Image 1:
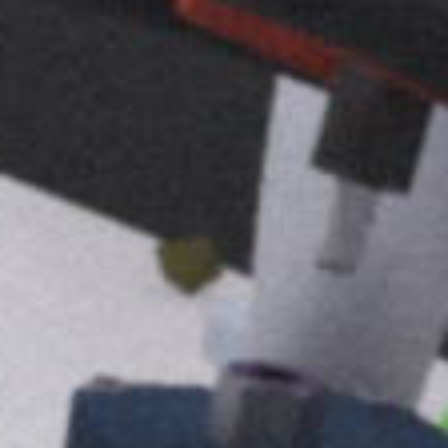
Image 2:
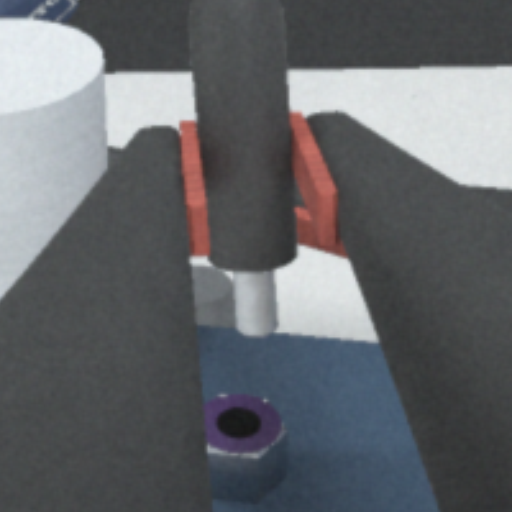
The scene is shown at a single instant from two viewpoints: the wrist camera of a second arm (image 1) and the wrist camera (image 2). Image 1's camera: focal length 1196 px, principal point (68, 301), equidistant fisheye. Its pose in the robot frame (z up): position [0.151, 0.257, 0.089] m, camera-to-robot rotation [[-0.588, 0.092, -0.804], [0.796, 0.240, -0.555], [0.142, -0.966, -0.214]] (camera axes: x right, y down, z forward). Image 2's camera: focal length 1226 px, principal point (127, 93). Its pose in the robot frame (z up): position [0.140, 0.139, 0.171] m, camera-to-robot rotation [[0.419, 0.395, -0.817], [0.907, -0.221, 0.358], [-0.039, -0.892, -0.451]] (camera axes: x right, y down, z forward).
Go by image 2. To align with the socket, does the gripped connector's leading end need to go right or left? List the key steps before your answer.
Tip at (258, 331), socket at (238, 423)
Gap along the axis ≈ 13.1 mm
Pushed straight in, it lands at (257, 408)
Its miss has a component of 18.5 px right
Scale that way ≈ 7.37 px/mm
Offset = 18.5 / 7.37 = 2.5 mm
Answer: Left
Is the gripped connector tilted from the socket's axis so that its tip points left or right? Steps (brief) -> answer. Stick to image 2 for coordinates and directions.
Tip at (258, 331)
30 mm back along its center line: (242, 114)
If it were straight, that would be at (260, 133)
The difference has a component of 17.8 px left
At about 8.11 px/mm, that's 17.8 / 8.11 = 2.2 mm
Its rear end leans asin(2.2 / 30) = 4° that way, so its tip points right
Answer: Right
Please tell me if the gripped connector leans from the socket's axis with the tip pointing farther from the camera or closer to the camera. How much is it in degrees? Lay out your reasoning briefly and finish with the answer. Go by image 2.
If it were straight, the gripped connector would be seen about 52° from end-on
It's seen about 64° from end-on
Its rear end leans 64 - 52 = 12° farther from the camera, so its tip points closer to the camera
Answer: 12° closer
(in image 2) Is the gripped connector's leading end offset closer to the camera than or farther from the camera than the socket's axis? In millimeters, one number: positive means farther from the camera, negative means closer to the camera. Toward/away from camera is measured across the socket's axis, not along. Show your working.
Image 2: tip at (258, 331), socket at (238, 423)
Image 1: tip at (330, 271), socket at (275, 375)
Let g be the gap along the axis, d the offset away from image 2's camera, and s the offset to the right in image 2
s ≈ 2.5 mm
In image 2 it looks 11.8 mm out along the axis: 0.74 g + 0.67 d - 0.01 s = 11.8
In image 1 it looks 4.0 mm across the axis (right is positive): 0.81 d + 0.59 s = 4.0
Solving: g = 13.2 mm, d = 3.1 mm
Answer: 3.1
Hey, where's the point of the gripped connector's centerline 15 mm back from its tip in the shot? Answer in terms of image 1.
(368, 146)
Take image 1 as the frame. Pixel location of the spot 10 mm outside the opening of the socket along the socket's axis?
(291, 291)
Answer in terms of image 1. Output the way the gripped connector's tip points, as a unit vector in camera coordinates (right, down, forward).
[-0.29, 0.95, 0.06]
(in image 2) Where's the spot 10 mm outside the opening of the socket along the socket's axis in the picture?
(238, 364)
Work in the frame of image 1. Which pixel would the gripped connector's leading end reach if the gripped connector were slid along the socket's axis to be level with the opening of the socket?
(309, 381)
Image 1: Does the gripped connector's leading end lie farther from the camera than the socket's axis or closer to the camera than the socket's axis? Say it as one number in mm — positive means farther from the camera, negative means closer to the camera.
-0.2
